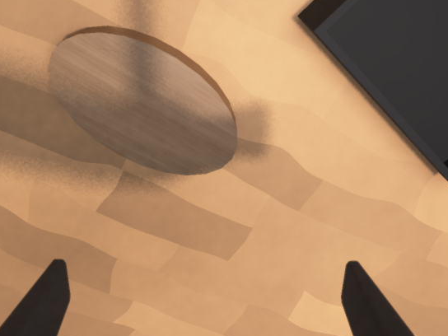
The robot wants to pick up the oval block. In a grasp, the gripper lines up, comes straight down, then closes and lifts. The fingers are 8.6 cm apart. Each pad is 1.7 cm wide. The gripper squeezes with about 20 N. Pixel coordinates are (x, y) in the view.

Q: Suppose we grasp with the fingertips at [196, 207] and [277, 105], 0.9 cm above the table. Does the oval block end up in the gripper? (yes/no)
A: no
